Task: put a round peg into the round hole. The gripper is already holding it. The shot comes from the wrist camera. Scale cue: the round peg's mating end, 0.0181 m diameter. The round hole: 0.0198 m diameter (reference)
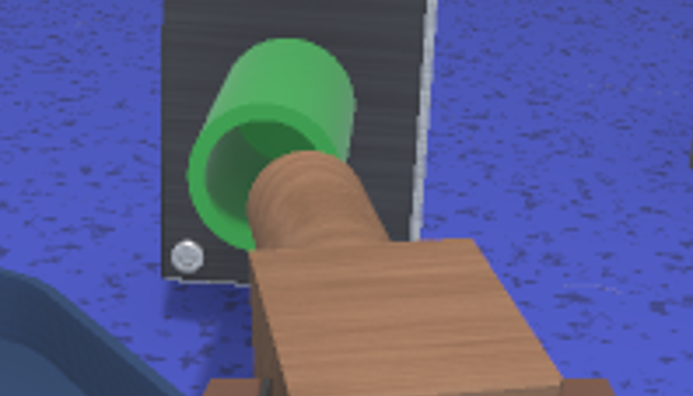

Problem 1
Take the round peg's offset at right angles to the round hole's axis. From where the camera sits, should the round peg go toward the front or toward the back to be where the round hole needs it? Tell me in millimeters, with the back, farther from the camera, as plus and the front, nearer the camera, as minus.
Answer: +3.6 mm

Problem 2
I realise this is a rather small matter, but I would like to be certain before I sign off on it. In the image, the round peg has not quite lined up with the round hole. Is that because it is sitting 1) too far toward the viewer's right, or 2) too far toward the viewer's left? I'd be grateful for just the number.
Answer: 1

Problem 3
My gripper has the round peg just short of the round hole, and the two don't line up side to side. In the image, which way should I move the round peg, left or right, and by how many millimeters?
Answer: Left, 7.0 mm

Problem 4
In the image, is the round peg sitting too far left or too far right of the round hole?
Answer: Right

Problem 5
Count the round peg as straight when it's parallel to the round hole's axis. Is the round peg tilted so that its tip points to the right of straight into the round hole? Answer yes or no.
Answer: no

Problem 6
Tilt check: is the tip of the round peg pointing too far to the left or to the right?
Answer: left

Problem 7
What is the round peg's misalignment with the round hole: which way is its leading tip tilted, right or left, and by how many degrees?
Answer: Left, 11 degrees
